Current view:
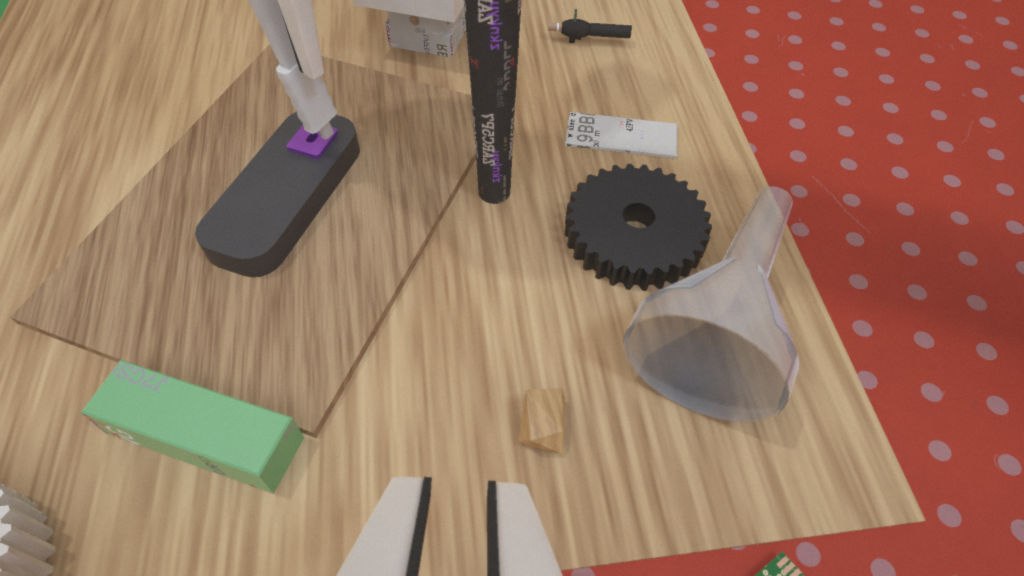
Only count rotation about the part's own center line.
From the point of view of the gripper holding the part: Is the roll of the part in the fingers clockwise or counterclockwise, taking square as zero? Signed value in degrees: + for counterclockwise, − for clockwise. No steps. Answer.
9
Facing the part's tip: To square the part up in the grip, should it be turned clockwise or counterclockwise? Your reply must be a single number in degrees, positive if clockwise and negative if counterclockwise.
-9
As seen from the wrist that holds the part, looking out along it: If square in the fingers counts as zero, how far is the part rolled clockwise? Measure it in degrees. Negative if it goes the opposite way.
-9
